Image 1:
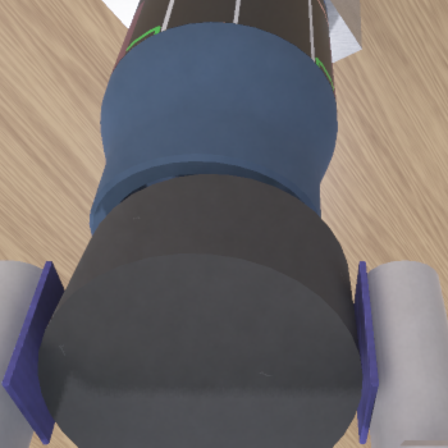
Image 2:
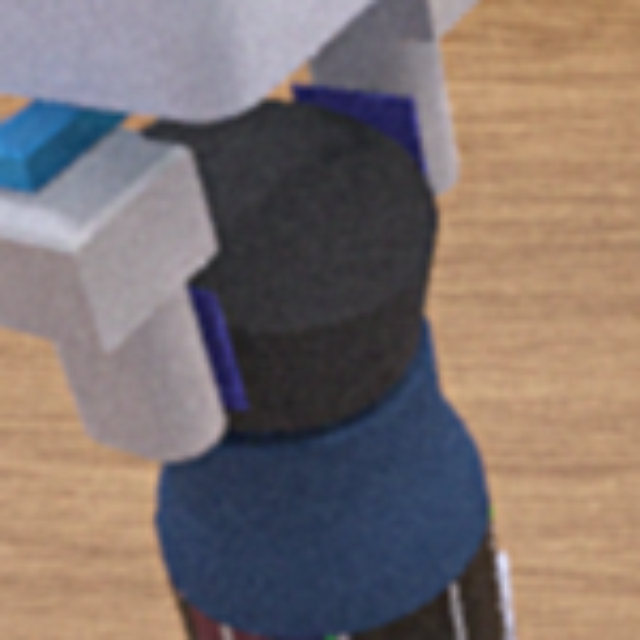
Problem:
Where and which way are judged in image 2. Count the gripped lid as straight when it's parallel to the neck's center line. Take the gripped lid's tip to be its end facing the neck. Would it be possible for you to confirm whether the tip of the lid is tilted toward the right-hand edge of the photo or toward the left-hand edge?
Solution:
It is tilted toward the left-hand edge.
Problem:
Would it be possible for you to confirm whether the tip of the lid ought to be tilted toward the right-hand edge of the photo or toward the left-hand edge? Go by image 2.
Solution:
It ought to be tilted toward the right-hand edge.
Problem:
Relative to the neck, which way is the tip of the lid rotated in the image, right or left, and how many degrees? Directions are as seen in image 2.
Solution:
Left, 12 degrees
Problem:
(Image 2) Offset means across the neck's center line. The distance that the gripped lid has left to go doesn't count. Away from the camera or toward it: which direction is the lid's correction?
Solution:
Away from the camera.
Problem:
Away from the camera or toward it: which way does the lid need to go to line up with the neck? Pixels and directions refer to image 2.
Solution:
away
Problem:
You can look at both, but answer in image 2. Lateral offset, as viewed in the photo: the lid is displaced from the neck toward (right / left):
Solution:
Left
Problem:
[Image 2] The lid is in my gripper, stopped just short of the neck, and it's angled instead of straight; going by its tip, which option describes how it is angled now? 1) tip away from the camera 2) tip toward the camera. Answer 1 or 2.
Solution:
1
